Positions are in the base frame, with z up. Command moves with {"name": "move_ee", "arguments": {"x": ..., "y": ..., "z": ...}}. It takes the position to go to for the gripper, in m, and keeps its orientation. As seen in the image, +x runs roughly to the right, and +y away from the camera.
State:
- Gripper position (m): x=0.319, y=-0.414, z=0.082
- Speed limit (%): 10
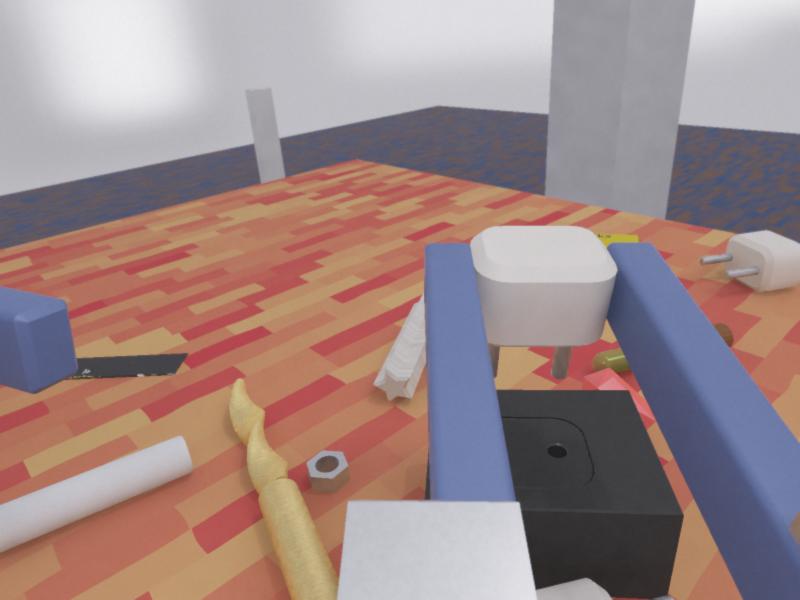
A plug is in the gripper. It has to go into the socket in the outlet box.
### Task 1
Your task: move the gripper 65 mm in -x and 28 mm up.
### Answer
{"name": "move_ee", "arguments": {"x": 0.254, "y": -0.414, "z": 0.110}}
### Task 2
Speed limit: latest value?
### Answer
10%
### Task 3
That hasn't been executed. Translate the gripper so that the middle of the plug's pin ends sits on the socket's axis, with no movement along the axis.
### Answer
{"name": "move_ee", "arguments": {"x": 0.318, "y": -0.421, "z": 0.082}}
